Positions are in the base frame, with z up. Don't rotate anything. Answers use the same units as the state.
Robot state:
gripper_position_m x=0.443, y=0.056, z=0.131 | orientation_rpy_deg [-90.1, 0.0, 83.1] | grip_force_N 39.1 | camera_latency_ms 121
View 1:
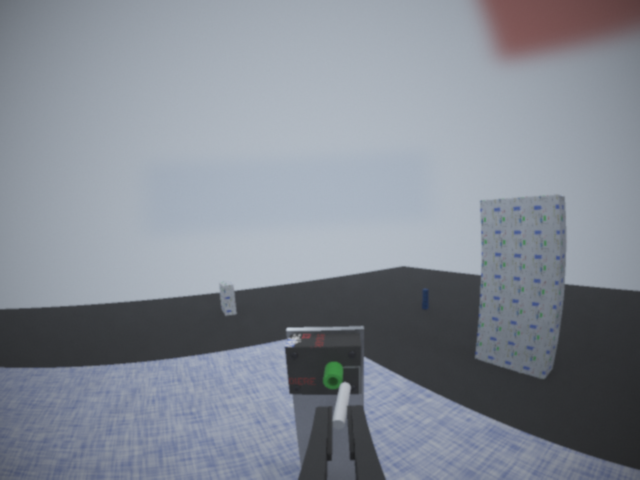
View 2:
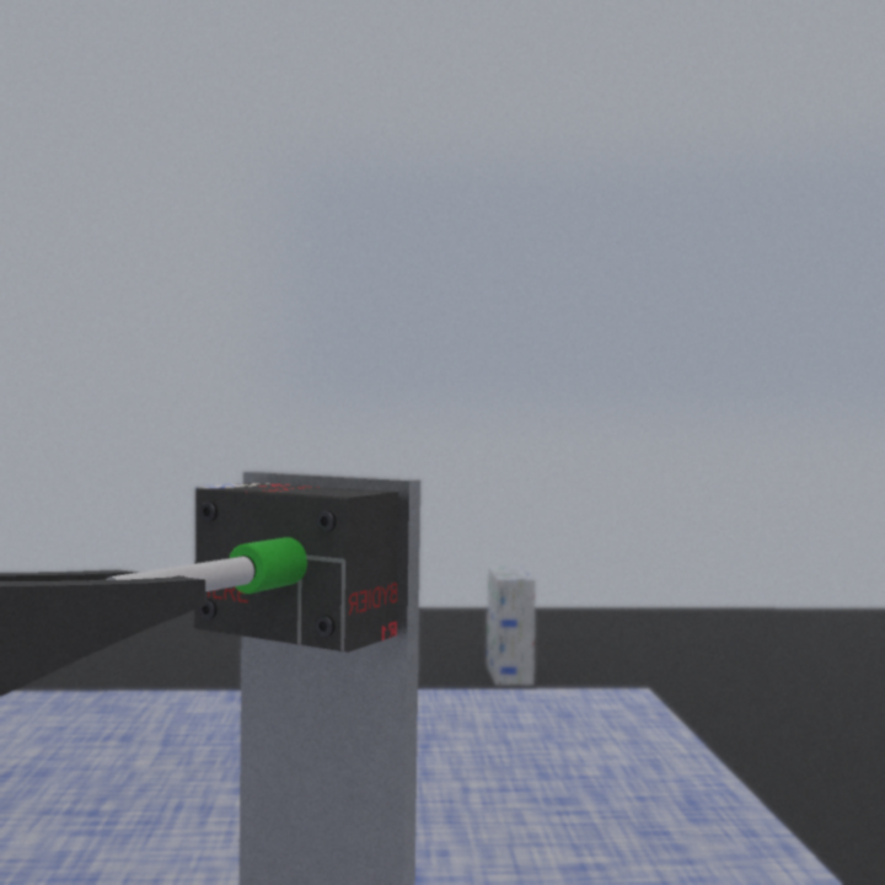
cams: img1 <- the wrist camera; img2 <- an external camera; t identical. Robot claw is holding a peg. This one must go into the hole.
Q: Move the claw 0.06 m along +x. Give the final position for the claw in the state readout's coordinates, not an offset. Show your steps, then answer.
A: Now at x=0.443, y=0.056, z=0.131
Move by x=0.060, y=0.000, z=0.000
x: 0.443 + 0.060 = 0.503
y: 0.056 + 0.000 = 0.056
z: 0.131 + 0.000 = 0.131
So: x=0.503, y=0.056, z=0.131
